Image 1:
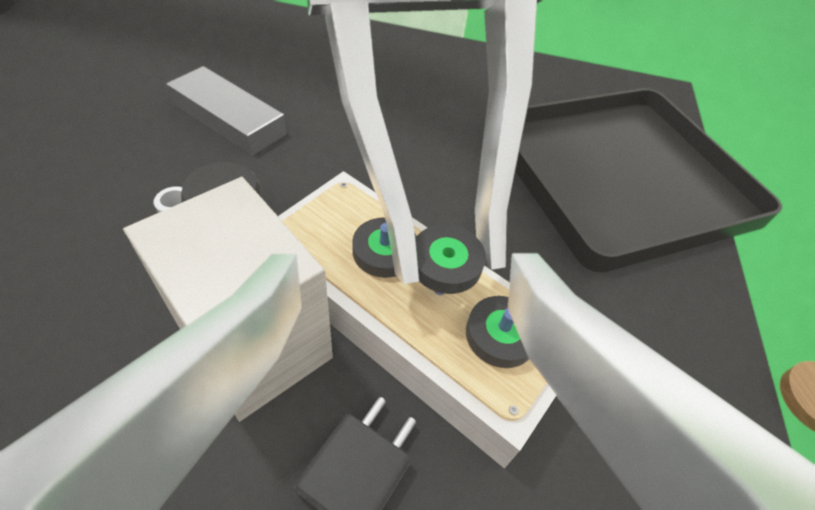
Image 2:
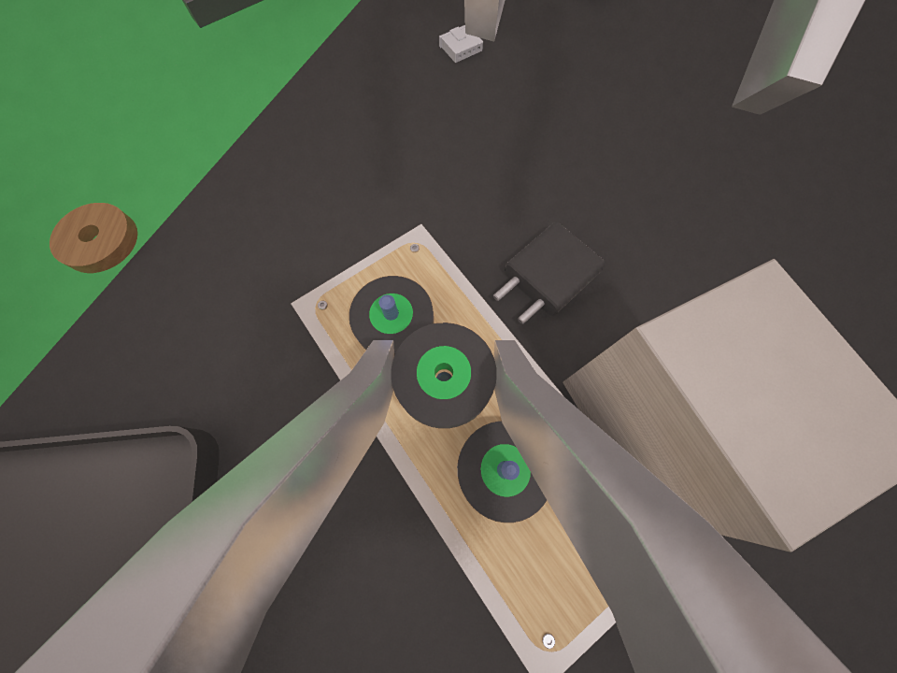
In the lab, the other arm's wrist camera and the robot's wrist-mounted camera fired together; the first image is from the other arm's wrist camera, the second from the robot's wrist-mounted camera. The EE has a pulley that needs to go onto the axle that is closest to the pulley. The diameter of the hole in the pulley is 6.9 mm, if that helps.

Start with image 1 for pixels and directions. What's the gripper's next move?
It's lined up and straight, so push it straight on.
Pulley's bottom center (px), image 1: (446, 264)
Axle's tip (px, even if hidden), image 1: (445, 266)
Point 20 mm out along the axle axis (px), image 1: (451, 242)
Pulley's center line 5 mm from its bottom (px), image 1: (447, 258)
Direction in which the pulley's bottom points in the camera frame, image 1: [-0.09, 0.62, 0.78]
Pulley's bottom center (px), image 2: (444, 378)
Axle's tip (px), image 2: (444, 379)
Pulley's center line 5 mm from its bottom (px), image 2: (444, 375)
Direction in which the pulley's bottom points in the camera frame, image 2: [0.00, 0.32, 0.95]
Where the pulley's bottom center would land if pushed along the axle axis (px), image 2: (444, 379)
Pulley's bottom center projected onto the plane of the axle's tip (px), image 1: (445, 266)
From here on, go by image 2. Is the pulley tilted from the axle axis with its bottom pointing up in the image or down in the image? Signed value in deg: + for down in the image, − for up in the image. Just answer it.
0
